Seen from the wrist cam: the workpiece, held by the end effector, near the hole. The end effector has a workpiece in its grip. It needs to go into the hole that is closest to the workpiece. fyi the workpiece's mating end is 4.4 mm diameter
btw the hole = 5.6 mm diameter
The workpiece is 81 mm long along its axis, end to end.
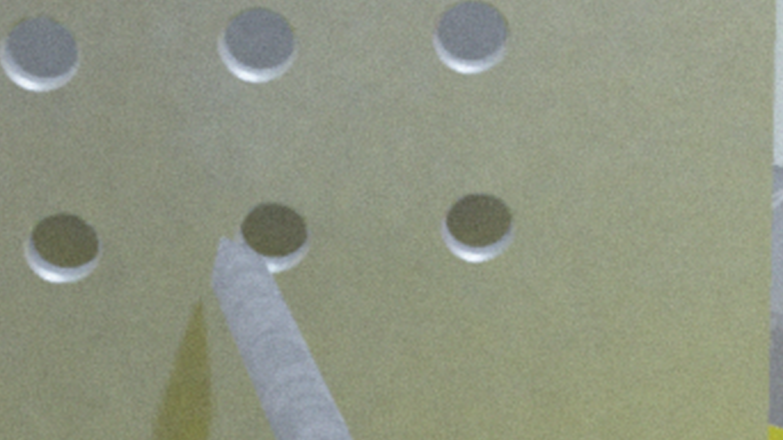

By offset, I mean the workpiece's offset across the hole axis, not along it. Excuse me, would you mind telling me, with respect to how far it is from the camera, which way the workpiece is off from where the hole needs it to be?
Too near the camera
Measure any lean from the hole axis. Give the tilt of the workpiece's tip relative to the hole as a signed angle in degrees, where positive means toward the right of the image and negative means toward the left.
-17°
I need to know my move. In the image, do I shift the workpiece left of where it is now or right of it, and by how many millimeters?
Right of it, 3.8 mm
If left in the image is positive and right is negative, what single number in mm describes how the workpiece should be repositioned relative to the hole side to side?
-3.8 mm
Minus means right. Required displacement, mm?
-3.8 mm
